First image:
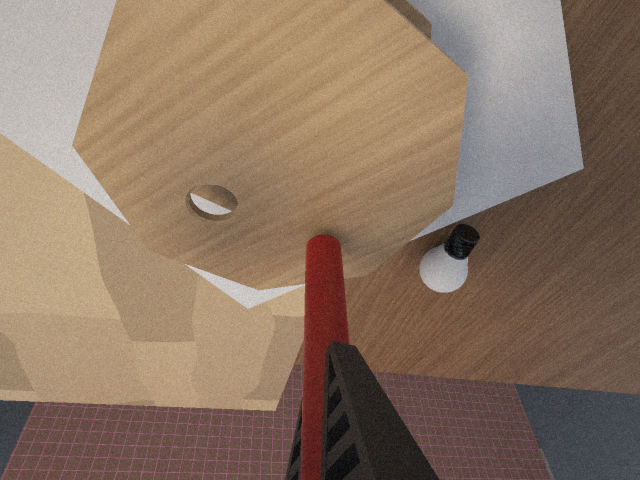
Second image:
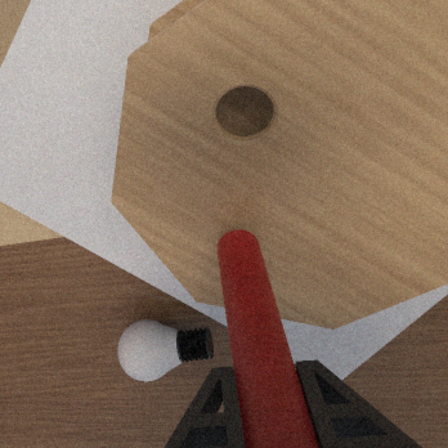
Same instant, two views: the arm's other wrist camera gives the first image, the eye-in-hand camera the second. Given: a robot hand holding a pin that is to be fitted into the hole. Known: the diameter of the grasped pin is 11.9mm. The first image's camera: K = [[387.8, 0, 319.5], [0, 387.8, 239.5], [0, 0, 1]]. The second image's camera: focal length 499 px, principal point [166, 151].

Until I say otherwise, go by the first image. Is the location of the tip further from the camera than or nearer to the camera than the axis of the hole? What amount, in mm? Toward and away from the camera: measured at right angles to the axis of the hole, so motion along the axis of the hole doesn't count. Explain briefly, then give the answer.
The first image: tip at [323, 248], hole at [213, 205]
The second image: tip at [238, 248], hole at [244, 115]
Let g be the gap along the axis, d the offset away from the first image's camera, and s the offset to the right in the first image
s ≈ 35.9 mm
In the first image it looks 5.9 mm out along the axis: 0.68 g + 0.72 d - 0.16 s = 5.9
In the second image it looks -3.8 mm across the axis (right is positive): -0.98 d + 0.22 s = -3.8
Solving: g = 4.5 mm, d = 11.9 mm
Final answer: further, 11.9 mm

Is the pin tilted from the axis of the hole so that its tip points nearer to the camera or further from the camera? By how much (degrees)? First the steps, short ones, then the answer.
If it were straight, the pin would be seen about 48° from end-on
It's seen about 40° from end-on
Its back end leans 48 - 40 = 8° nearer to the camera, so its tip points further from the camera
Final answer: further, 8 deg

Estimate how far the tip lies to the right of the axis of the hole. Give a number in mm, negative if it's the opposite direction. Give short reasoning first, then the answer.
Tip at [323, 248], hole at [213, 205]
Gap along the axis ≈ 4.3 mm
Pushed straight in, it lands at [322, 239]
Its miss has a component of 111.0 px to the right
Scale that way ≈ 3.09 px/mm
Offset = 111.0 / 3.09 = 35.9 mm
Final answer: 35.9
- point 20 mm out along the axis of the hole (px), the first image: [202, 253]
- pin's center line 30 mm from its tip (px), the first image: [325, 318]
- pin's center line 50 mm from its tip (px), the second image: [269, 394]
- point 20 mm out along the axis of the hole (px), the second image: [246, 150]
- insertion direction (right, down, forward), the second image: [0.12, -0.44, 0.89]
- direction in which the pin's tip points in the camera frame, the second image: [0.02, -0.36, 0.93]
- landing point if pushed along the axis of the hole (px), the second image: [237, 239]

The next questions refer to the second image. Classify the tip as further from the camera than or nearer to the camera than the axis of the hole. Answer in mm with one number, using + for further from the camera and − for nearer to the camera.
37.8
